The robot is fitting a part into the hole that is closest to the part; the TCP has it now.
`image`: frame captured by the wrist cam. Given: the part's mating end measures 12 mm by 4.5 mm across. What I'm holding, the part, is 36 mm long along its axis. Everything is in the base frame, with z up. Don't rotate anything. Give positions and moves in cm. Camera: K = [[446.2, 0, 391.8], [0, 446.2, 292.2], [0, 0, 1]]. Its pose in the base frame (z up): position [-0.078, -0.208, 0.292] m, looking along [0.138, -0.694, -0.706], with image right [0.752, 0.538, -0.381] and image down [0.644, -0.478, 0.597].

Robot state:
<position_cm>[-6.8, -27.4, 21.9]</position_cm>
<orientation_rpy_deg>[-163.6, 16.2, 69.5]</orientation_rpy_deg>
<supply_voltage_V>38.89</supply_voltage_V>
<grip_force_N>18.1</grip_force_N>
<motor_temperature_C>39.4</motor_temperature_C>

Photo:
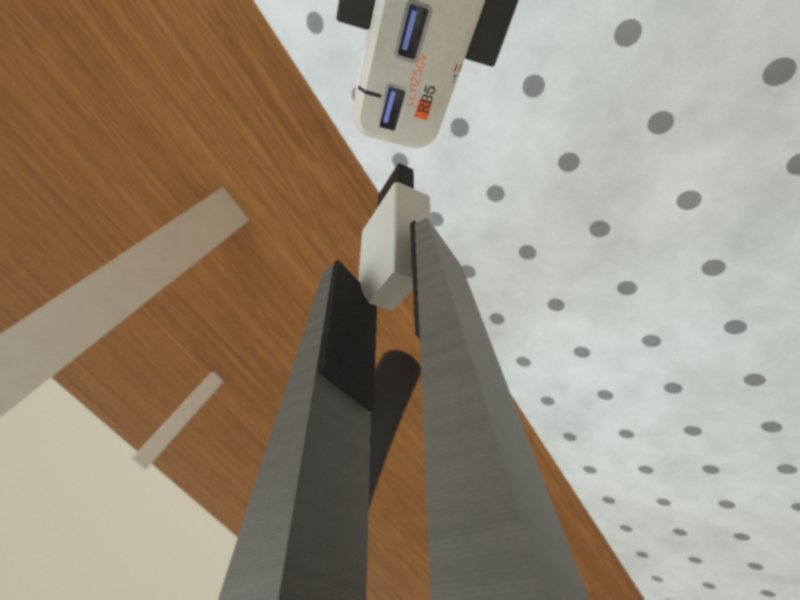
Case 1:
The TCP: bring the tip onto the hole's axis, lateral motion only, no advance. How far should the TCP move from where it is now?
[-0.4, 0.5, 0.1]
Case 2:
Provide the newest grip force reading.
18.1 N
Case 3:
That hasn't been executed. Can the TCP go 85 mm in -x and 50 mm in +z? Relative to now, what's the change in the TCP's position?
[-8.5, 0.0, 5.0]
